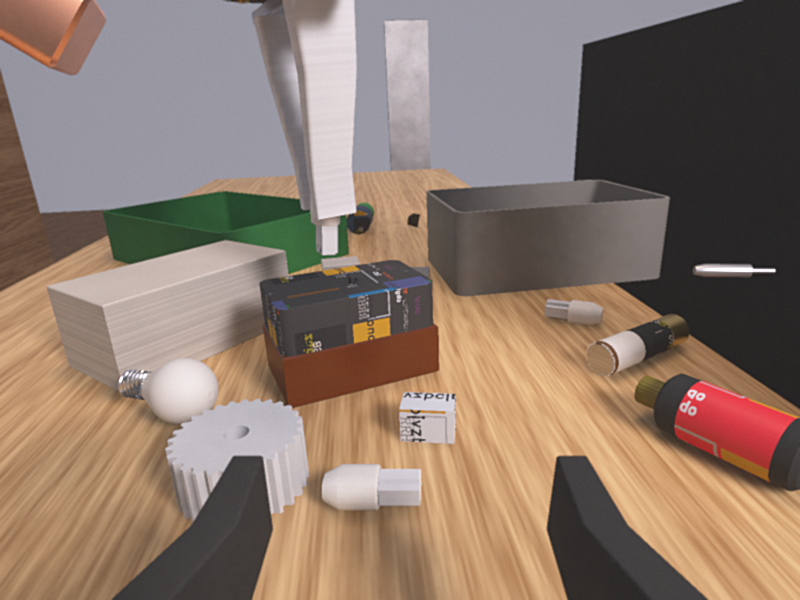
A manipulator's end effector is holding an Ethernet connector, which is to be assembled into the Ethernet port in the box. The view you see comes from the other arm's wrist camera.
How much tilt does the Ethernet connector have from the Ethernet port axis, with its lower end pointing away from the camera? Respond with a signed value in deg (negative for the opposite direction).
-3.3

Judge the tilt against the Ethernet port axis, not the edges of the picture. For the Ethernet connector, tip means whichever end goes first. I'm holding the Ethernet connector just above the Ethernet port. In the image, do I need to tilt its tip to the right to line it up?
Yes

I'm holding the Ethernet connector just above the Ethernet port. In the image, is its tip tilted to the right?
No

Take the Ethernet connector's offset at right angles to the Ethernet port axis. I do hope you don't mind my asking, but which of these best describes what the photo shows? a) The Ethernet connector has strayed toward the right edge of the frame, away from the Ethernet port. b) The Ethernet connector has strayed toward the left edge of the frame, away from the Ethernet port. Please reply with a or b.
b

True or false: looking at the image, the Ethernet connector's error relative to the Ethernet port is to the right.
False

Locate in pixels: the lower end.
(325, 252)

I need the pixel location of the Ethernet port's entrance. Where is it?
(346, 280)

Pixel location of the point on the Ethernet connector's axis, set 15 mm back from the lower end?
(325, 223)

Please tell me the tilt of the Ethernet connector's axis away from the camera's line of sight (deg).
78.8 degrees

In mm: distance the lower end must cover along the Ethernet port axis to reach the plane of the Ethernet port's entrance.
15.2 mm

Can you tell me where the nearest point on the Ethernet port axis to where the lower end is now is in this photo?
(343, 252)

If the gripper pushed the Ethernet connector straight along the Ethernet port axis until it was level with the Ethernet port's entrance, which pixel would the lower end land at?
(328, 281)
